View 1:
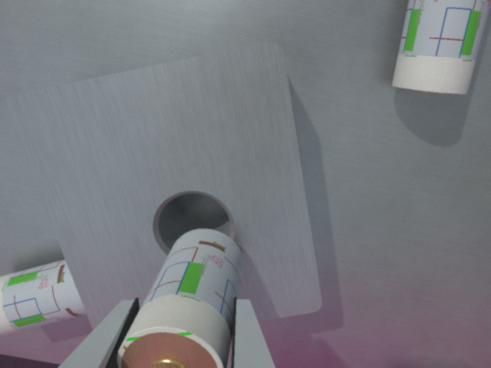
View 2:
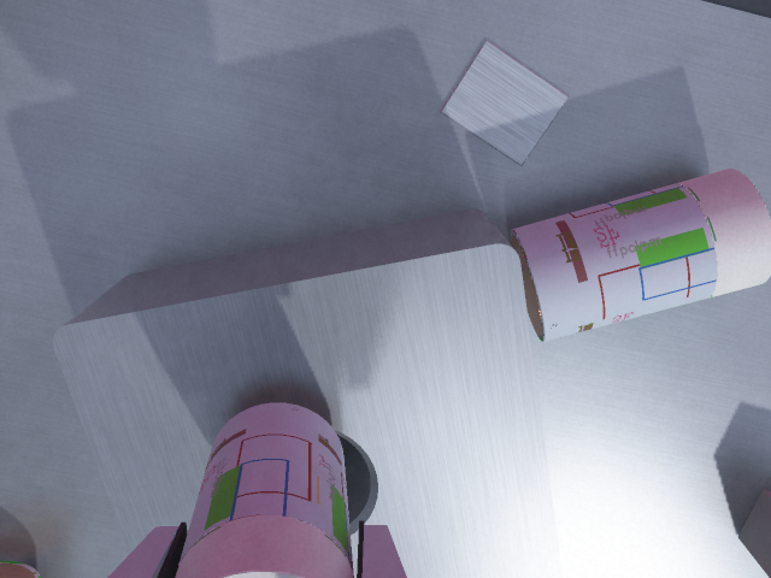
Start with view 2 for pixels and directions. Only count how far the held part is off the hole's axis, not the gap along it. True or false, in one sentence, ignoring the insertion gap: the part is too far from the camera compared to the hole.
False, it is not too far from the camera.

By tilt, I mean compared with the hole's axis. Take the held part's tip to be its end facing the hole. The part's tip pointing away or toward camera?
away

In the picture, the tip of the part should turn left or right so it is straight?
right

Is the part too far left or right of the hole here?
left

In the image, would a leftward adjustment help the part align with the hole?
No
